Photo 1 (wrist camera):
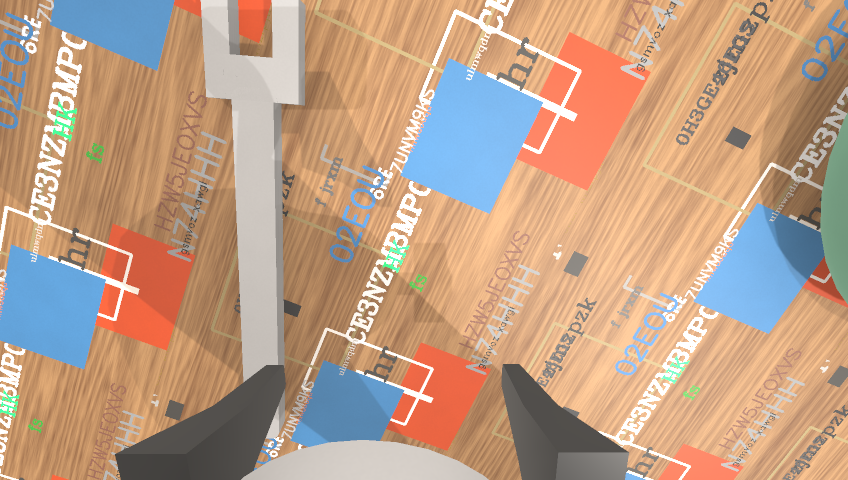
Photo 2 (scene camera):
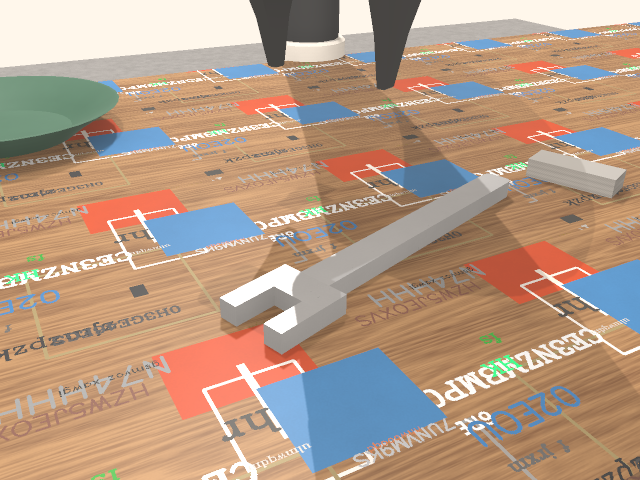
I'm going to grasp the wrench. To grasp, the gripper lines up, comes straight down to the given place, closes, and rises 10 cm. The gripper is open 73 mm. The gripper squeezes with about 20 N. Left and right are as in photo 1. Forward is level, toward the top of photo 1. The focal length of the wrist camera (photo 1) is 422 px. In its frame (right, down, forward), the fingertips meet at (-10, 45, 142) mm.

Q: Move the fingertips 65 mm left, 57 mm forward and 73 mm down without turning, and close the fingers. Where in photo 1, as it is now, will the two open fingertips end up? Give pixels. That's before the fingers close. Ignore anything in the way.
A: (183, 176) and (340, 176)

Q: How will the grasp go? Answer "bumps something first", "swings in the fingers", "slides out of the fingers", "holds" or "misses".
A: holds

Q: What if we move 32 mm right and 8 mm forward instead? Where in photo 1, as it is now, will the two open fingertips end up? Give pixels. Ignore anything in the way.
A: (379, 353) and (599, 352)

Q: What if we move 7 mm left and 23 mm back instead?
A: (270, 431) and (478, 430)
